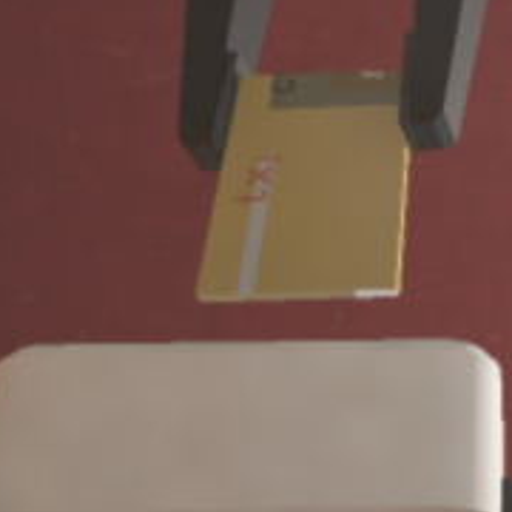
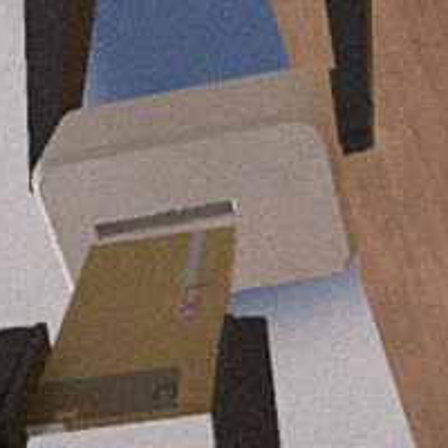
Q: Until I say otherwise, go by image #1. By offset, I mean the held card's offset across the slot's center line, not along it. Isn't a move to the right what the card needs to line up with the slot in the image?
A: Yes
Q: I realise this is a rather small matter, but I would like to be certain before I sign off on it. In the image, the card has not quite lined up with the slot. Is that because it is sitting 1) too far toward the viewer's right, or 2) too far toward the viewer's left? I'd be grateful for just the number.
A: 2
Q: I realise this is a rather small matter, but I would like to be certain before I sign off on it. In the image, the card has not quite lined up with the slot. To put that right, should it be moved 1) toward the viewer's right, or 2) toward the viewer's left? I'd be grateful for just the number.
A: 1
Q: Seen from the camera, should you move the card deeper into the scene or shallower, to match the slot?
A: Deeper
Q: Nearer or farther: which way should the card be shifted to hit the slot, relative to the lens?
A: Farther
